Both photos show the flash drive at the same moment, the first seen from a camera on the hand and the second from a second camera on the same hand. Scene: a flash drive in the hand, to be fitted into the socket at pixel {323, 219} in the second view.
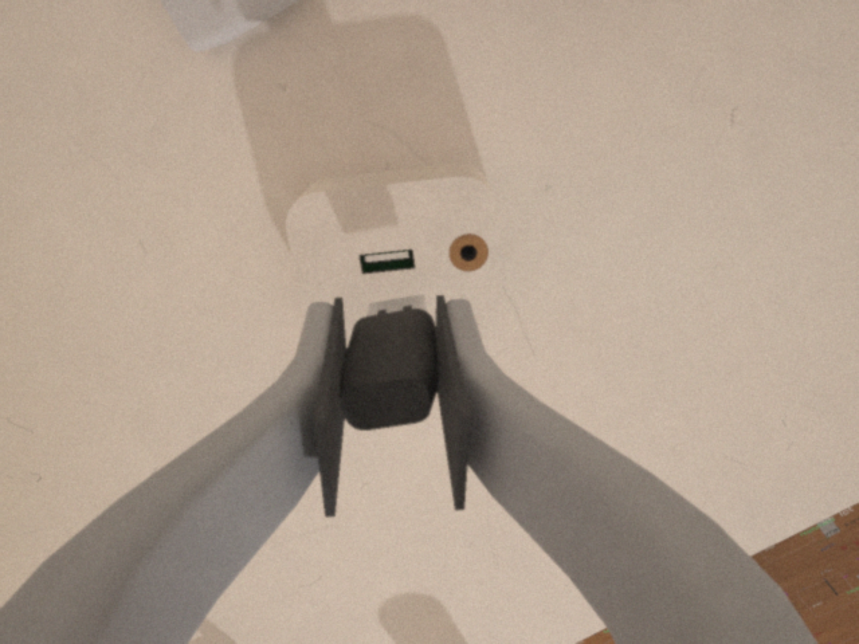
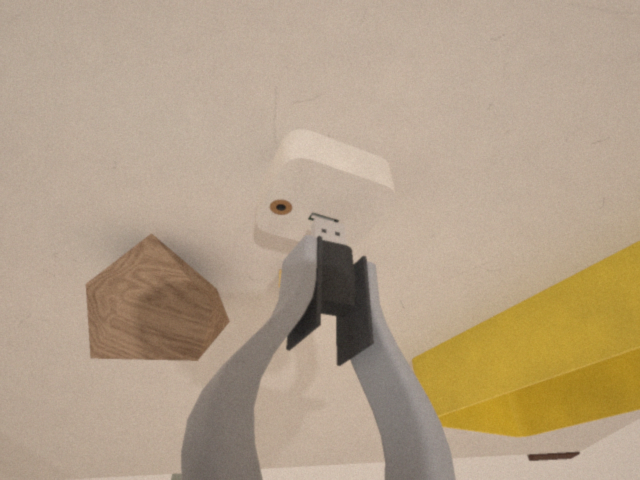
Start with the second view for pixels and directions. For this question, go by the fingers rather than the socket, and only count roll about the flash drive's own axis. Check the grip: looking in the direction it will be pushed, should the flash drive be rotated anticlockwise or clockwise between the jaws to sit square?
It should be rotated clockwise between the jaws.
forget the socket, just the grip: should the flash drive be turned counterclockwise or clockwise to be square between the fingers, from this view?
clockwise
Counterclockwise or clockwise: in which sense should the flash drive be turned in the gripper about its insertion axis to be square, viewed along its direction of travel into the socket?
Clockwise
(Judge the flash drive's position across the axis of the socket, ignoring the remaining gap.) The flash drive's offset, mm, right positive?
1.6 mm
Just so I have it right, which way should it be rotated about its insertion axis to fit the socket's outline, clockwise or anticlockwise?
Clockwise
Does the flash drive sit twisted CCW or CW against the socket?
It sits twisted 4° CCW.
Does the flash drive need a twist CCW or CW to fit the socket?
It needs a 4° twist CW.
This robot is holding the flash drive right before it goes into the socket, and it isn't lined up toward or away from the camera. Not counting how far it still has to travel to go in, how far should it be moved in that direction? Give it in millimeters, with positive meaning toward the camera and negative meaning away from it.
-7.5 mm
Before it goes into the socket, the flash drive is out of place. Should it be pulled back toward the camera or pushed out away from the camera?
Pushed out
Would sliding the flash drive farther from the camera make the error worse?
No
